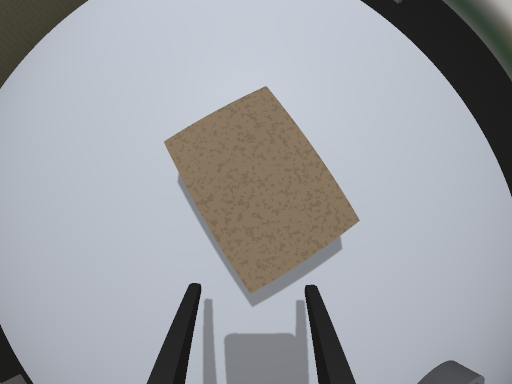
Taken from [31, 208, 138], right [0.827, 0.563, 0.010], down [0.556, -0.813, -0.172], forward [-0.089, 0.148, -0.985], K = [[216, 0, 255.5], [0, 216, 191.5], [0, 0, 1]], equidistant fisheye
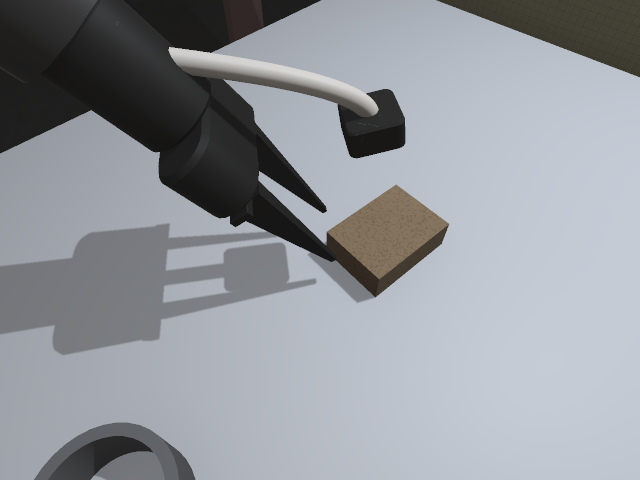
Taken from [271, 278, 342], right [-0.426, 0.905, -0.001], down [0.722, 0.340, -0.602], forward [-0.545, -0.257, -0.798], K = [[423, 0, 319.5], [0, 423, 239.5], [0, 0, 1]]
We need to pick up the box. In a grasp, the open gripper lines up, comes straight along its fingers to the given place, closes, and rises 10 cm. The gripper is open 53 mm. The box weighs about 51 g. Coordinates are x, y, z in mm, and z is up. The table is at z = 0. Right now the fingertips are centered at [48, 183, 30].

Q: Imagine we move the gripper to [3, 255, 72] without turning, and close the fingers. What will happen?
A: The fingers miss it, and close on air.

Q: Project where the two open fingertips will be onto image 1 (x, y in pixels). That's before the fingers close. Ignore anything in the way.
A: [195, 81] and [331, 85]

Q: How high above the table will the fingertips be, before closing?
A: 72 mm
